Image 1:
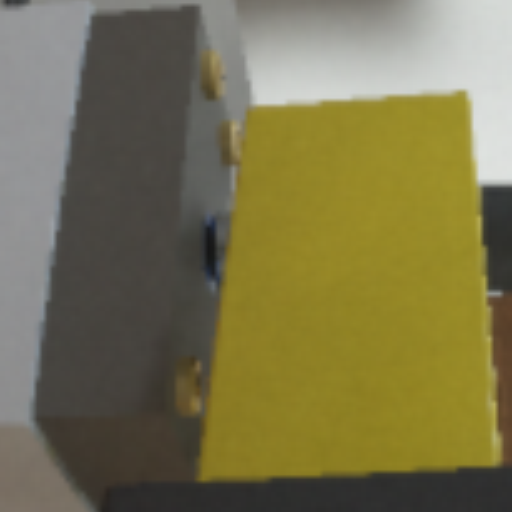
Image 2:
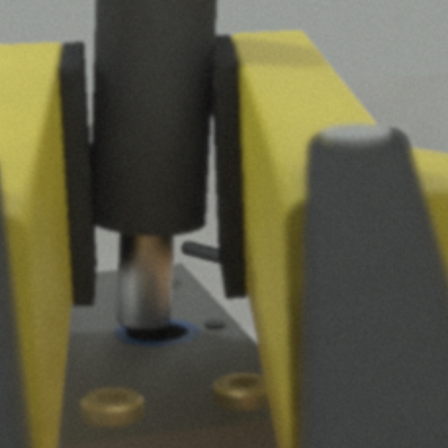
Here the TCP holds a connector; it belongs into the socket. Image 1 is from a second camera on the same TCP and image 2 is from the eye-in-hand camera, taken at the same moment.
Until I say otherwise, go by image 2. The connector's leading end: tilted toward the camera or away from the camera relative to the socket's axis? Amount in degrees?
0 deg
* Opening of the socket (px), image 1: (210, 253)
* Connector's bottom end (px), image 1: (211, 237)
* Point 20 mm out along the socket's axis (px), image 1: (398, 242)
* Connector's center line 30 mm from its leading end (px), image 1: (495, 237)
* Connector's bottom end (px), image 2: (143, 327)
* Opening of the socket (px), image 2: (157, 332)
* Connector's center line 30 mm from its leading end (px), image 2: (155, 27)
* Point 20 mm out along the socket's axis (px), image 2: (150, 134)
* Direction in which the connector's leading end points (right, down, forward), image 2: [-0.04, 0.96, 0.28]
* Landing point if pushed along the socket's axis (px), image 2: (143, 330)
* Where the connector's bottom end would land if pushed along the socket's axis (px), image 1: (209, 237)
